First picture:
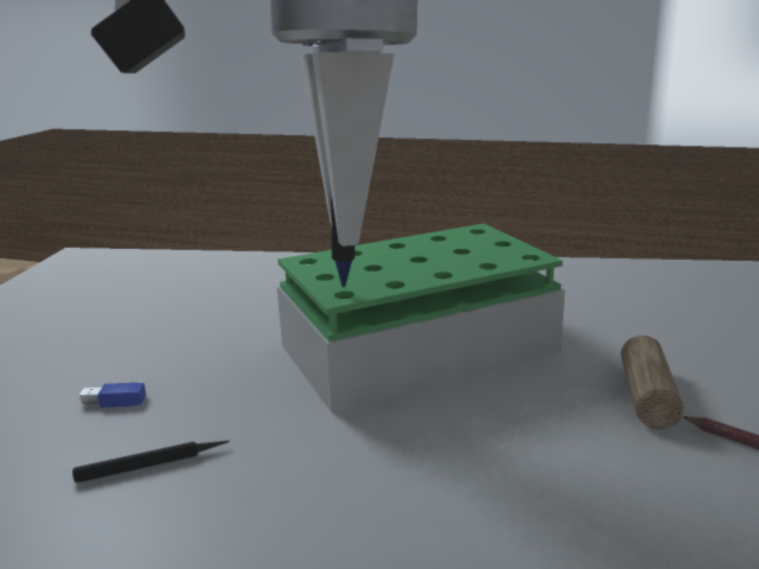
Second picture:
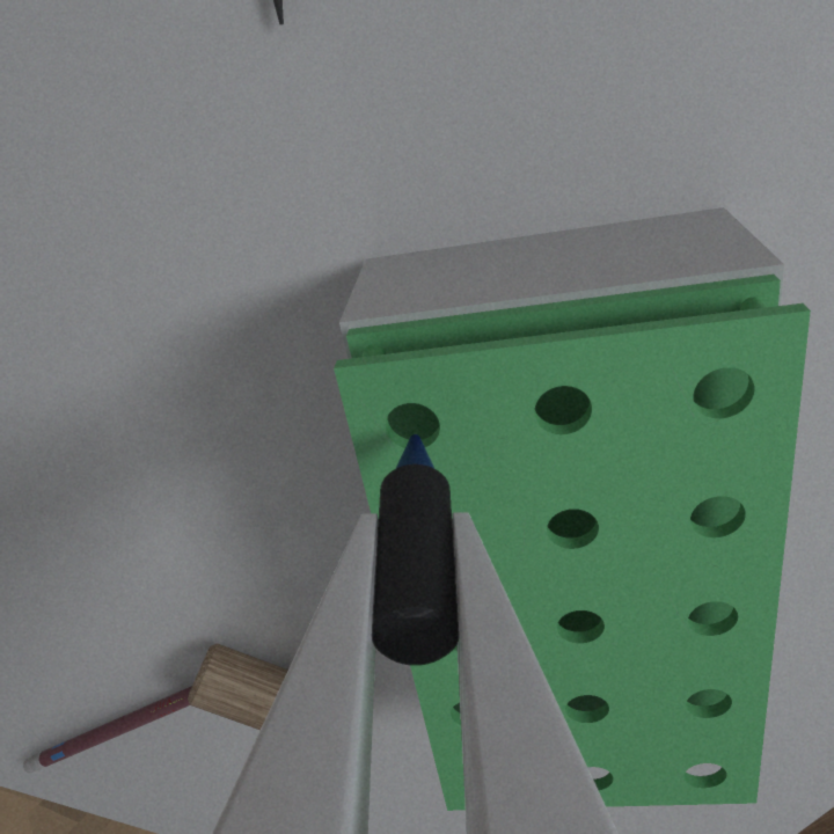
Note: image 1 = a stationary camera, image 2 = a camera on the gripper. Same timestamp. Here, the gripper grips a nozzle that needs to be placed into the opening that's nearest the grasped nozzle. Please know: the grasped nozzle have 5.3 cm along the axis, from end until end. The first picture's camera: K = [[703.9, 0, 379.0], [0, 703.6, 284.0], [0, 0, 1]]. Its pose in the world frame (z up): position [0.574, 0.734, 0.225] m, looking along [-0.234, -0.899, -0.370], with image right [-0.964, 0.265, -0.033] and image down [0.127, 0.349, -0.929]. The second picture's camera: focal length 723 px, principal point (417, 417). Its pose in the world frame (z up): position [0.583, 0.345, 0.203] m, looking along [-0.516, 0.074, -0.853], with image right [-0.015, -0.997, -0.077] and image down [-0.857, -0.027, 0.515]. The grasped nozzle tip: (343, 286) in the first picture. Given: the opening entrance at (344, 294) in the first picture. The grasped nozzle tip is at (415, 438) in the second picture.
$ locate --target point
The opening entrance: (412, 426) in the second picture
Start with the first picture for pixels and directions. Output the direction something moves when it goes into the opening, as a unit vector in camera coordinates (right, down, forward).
[0.03, 0.93, 0.37]

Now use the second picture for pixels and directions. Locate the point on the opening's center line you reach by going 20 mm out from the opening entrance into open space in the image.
(404, 479)

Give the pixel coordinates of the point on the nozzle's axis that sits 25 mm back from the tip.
(415, 517)

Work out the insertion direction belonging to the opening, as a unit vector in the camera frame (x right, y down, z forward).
[0.08, -0.52, 0.85]

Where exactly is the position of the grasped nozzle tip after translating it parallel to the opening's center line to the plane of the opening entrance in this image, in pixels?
(416, 426)

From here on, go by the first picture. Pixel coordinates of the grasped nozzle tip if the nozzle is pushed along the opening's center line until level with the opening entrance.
(344, 294)

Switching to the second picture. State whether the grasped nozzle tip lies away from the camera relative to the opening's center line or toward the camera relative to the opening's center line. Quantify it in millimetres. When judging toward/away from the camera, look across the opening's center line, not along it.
Toward, 0.2 mm

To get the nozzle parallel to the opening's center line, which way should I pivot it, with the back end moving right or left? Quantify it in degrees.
Left, 5.0 degrees

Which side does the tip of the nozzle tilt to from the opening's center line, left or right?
Left

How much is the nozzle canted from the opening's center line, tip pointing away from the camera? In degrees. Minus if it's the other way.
-3.0
